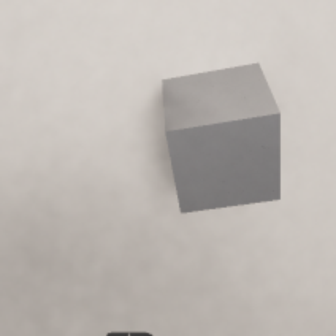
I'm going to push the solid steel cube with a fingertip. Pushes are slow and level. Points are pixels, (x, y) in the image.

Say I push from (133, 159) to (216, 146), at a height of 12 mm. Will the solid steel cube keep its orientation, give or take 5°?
No

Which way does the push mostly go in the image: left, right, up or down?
right
